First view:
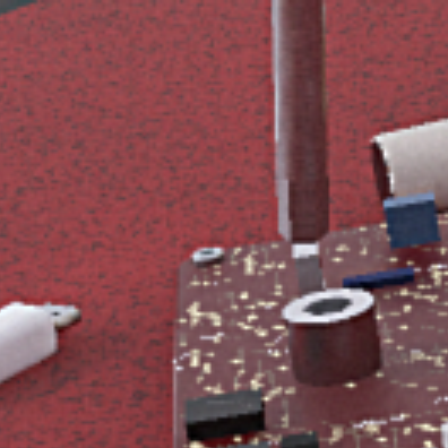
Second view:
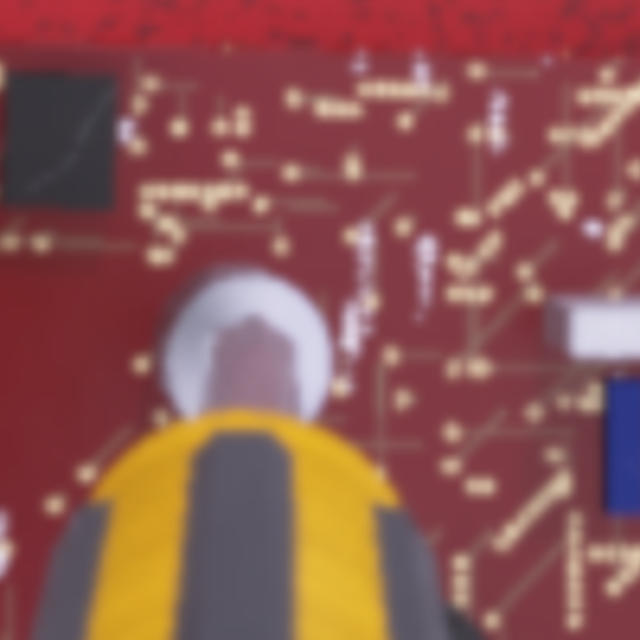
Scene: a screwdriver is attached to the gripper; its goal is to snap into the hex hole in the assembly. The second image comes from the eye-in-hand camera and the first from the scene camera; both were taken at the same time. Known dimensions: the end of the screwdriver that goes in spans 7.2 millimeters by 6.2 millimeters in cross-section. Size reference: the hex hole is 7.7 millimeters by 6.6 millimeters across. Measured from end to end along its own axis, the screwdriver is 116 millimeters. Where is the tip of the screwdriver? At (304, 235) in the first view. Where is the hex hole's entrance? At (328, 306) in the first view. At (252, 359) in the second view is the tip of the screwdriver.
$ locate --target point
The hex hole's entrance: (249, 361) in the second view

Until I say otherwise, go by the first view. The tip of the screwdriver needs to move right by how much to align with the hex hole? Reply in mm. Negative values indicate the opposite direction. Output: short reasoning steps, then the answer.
Tip at (304, 235), hex hole at (328, 306)
Gap along the axis ≈ 11.5 mm
Pushed straight in, it lands at (316, 311)
Its miss has a component of 12.2 px left
Scale that way ≈ 7.04 px/mm
Offset = 12.2 / 7.04 = 1.7 mm
So: 1.7

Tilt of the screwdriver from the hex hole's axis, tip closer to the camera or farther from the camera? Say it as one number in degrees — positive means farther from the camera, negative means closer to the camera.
10

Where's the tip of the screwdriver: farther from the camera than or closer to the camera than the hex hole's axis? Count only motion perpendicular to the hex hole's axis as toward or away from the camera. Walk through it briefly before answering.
Tip at (304, 235), hex hole at (328, 306)
Gap along the axis ≈ 11.5 mm
Pushed straight in, it lands at (316, 311)
Its miss has a component of 3.6 px closer to the camera
Scale that way ≈ 2.35 px/mm
Offset = 3.6 / 2.35 = 1.5 mm
So: Closer
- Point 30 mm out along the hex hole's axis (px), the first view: (294, 102)
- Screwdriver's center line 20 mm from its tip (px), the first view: (300, 104)
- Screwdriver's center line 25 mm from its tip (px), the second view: (249, 461)
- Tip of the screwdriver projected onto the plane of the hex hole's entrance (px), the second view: (230, 339)

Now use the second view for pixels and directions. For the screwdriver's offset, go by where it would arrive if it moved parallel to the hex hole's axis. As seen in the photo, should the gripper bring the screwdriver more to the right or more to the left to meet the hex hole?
It should bring it more to the right.

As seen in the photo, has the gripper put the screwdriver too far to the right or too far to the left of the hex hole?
It has put it too far to the left.
